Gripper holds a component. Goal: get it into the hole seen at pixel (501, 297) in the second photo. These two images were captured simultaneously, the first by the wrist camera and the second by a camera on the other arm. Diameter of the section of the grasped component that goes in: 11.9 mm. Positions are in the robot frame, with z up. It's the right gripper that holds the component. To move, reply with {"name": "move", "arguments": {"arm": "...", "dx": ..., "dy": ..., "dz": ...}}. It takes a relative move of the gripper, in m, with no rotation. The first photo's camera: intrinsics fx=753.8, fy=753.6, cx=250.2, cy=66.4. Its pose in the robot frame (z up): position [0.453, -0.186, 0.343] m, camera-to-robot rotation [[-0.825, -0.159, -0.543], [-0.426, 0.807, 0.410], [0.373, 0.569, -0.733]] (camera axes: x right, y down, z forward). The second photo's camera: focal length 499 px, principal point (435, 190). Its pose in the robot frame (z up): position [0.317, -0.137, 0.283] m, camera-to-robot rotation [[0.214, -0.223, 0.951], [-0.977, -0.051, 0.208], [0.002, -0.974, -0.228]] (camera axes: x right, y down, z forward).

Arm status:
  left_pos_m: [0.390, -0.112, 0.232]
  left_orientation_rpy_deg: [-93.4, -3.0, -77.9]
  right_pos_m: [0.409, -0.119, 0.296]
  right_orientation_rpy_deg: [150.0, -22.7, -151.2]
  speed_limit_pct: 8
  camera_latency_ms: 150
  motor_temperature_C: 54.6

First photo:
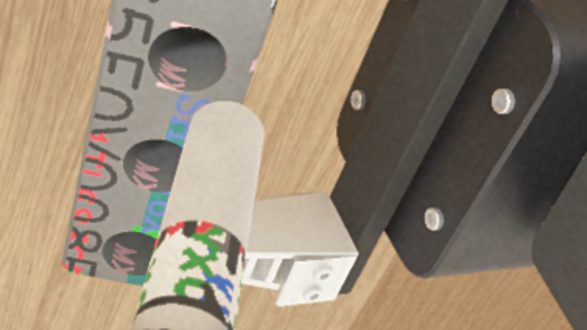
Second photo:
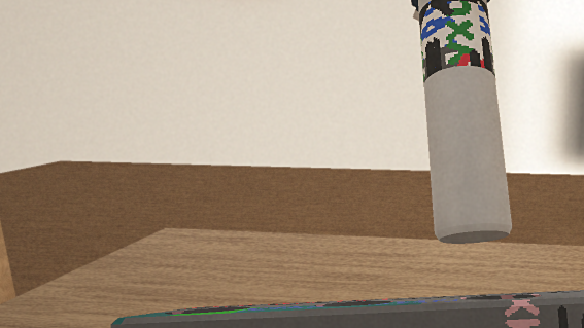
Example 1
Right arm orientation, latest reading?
[150.0, -22.7, -151.2]
